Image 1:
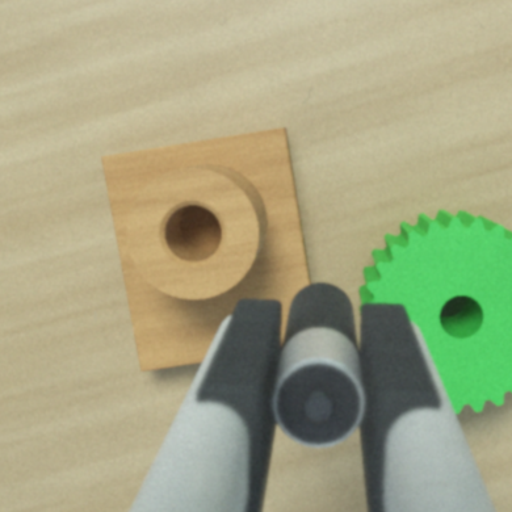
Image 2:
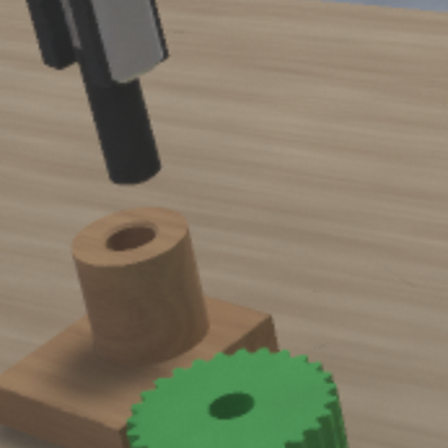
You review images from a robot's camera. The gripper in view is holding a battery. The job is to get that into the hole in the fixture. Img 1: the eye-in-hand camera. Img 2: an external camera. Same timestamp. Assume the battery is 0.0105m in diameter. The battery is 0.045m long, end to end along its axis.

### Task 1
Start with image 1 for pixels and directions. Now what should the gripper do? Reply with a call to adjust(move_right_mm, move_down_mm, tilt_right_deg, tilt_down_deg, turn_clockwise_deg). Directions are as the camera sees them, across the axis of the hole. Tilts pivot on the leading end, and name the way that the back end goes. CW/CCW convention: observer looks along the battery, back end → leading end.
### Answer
adjust(-24.7, -10.1, 0, -2, 0)
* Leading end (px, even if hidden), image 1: (321, 313)
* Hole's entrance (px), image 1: (192, 234)
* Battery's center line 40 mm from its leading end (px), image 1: (318, 393)
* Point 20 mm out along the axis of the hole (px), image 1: (174, 246)
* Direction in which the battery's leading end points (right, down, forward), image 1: [0.00, -0.14, 0.99]
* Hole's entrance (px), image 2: (129, 235)
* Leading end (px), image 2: (135, 173)
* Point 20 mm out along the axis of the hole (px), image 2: (109, 152)
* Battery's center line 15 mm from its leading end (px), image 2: (117, 106)
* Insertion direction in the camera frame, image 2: [0.18, 0.89, 0.42]
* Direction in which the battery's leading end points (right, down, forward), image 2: [0.20, 0.88, 0.43]
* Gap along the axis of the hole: 26.3 mm
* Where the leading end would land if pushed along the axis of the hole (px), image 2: (162, 288)
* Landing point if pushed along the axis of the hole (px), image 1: (322, 286)
